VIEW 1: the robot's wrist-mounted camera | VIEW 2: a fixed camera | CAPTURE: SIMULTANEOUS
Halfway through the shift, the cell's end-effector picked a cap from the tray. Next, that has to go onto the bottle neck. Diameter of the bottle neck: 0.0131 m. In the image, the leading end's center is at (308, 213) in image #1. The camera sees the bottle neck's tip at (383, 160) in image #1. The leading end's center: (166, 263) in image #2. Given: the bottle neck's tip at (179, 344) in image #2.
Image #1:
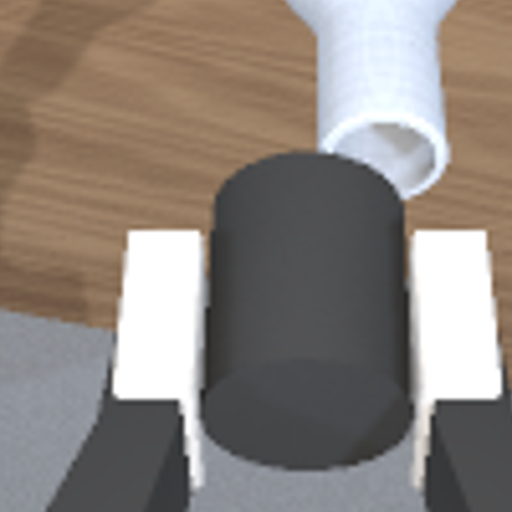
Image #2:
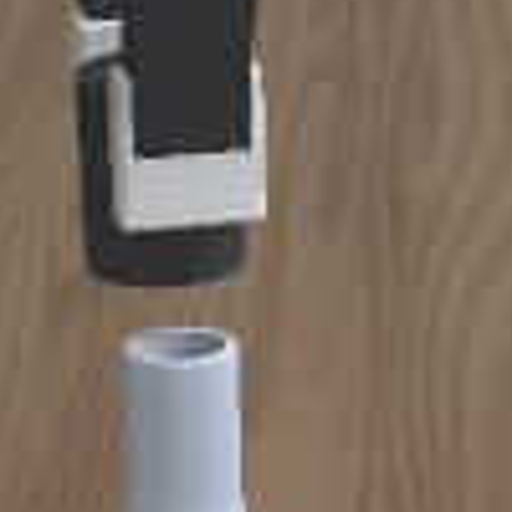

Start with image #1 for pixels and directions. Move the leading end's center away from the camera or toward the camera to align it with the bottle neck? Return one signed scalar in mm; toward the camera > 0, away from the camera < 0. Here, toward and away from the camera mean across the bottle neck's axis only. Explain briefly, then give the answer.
Image #1: leading end at (308, 213), bottle neck at (383, 160)
Image #2: leading end at (166, 263), bottle neck at (179, 344)
Let g be the gap along the axis, d the offset away from image #1's camera, and s the offset to the right in image #1
s ≈ -7.6 mm
In image #1 it looks 4.8 mm out along the axis: 0.72 g + 0.69 d + 0.02 s = 4.8
In image #2 it looks -1.2 mm across the axis (right is positive): -0.97 d + 0.22 s = -1.2
Solving: g = 7.3 mm, d = -0.5 mm
=> -0.5
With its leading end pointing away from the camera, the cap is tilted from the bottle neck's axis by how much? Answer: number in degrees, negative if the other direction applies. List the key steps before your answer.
If it were straight, the cap would be seen about 48° from end-on
It's seen about 50° from end-on
Its rear end leans 50 - 48 = 2° away from the camera, so its leading end points toward the camera
=> -2
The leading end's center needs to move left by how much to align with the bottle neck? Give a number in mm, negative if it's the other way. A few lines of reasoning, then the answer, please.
Leading end at (308, 213), bottle neck at (383, 160)
Gap along the axis ≈ 7.3 mm
Pushed straight on, it lands at (308, 159)
Its miss has a component of 75.0 px left
Scale that way ≈ 9.9 px/mm
Offset = 75.0 / 9.9 = 7.6 mm
=> -7.6
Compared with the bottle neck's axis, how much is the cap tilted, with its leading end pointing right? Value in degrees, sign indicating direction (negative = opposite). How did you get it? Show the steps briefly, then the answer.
Leading end at (308, 213)
20 mm back along its center line: (306, 385)
If it were straight, that would be at (308, 382)
The difference has a component of 2.0 px left
At about 11.33 px/mm, that's 2.0 / 11.33 = 0.2 mm
Its rear end leans asin(0.2 / 20) = 1° that way, so its leading end points right
=> 1
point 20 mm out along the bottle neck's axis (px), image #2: (174, 177)
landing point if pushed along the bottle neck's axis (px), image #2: (168, 323)
